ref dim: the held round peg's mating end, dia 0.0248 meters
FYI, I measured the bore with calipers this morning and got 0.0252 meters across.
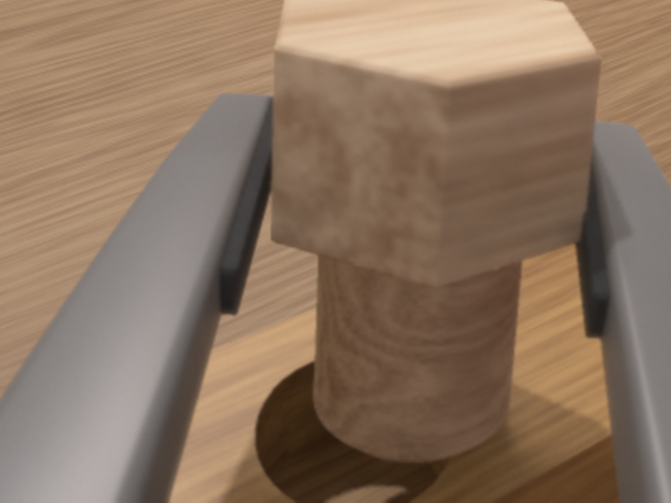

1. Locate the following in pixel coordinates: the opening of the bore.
(356, 427)
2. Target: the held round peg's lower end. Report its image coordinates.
(411, 407)
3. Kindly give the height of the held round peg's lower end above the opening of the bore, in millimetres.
2 mm
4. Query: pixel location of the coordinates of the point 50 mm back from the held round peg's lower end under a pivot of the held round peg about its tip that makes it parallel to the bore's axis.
(443, 76)
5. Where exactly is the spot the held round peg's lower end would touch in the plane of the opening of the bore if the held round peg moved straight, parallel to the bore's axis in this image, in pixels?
(410, 420)
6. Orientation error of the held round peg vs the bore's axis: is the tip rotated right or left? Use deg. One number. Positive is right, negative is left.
1
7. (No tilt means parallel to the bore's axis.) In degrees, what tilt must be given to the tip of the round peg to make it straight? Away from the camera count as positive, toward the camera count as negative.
+13°
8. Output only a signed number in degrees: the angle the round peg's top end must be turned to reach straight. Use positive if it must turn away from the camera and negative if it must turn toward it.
-13
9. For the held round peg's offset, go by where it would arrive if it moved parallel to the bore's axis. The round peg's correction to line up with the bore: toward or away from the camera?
Toward
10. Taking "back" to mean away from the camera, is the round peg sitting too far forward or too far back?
too far back
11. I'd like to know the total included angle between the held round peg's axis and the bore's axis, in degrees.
13 deg
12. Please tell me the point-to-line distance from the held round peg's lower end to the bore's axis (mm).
7 mm
